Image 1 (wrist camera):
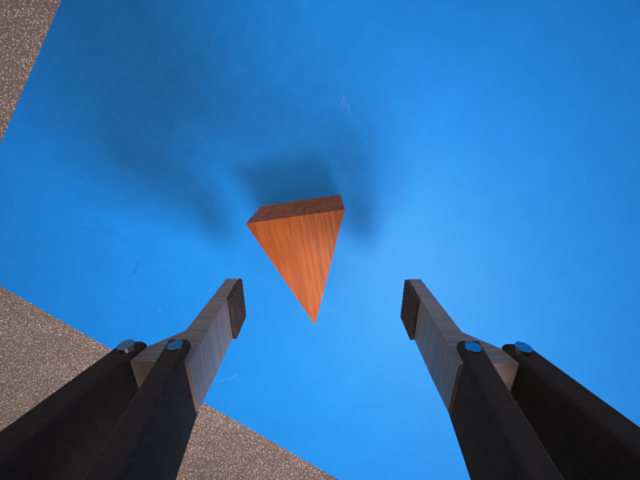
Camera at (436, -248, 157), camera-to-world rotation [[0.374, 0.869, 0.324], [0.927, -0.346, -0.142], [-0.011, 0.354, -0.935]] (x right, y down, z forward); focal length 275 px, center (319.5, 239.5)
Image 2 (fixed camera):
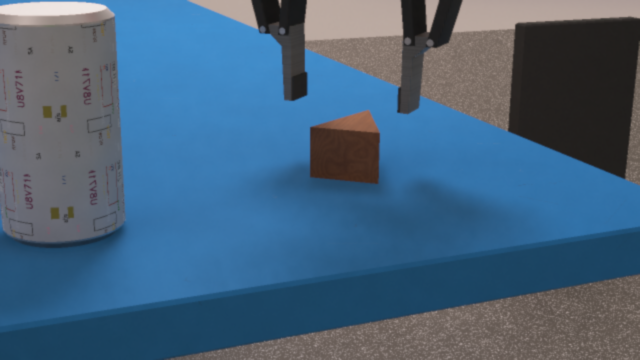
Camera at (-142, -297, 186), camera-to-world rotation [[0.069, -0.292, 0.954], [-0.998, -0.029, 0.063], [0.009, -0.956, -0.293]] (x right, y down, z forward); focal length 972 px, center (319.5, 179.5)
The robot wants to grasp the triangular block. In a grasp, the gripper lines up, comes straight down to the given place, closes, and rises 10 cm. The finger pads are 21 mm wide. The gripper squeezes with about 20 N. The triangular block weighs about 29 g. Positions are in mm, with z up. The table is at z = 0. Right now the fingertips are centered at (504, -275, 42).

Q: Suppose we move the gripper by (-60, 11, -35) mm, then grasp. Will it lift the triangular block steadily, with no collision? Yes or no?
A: No

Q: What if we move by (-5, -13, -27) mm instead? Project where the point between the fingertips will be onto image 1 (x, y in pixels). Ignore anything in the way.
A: (299, 271)

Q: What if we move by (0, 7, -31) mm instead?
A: (333, 265)
